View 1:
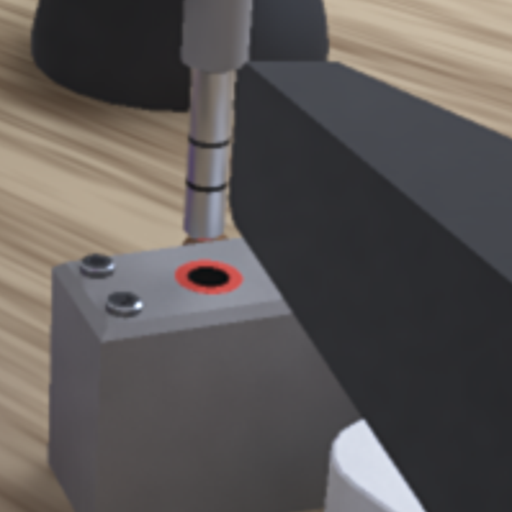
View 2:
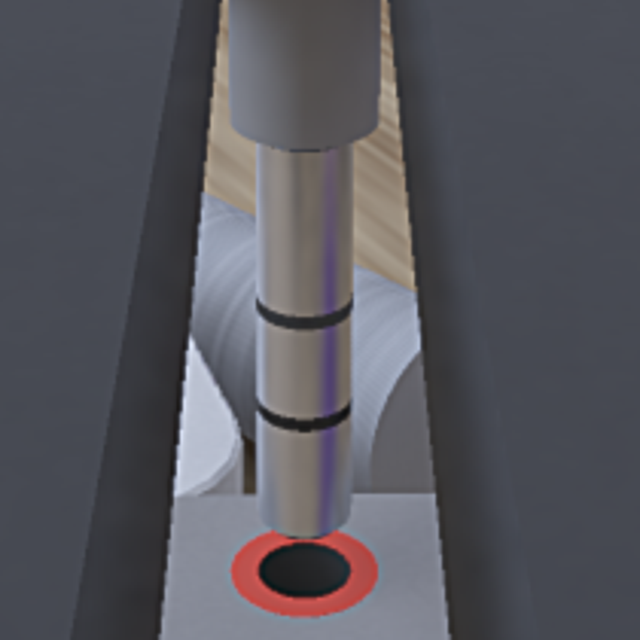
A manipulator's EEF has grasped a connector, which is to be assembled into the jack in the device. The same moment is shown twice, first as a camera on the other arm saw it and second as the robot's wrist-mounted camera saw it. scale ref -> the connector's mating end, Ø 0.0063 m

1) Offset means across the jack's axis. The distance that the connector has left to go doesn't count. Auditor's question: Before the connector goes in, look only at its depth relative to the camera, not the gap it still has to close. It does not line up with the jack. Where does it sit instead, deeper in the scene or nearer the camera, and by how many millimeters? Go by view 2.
Nearer the camera, 3.1 mm
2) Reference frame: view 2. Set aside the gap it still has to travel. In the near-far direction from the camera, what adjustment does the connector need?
Move it farther from the camera.
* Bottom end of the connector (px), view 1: (203, 233)
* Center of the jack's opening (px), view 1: (208, 277)
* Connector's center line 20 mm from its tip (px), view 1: (210, 119)
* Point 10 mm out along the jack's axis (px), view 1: (212, 221)
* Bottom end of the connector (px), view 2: (304, 521)
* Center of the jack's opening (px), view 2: (304, 570)
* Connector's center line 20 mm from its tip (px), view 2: (304, 258)
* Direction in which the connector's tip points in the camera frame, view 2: [0.00, 0.95, 0.30]
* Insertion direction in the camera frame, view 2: [0.00, 0.95, 0.30]
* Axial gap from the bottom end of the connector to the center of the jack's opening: 6.1 mm
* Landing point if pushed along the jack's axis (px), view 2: (304, 597)
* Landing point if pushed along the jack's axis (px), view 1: (200, 267)
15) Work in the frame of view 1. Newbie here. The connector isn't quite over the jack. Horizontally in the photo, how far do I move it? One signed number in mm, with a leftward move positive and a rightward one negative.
-1.3 mm
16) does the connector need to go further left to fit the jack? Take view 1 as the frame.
no
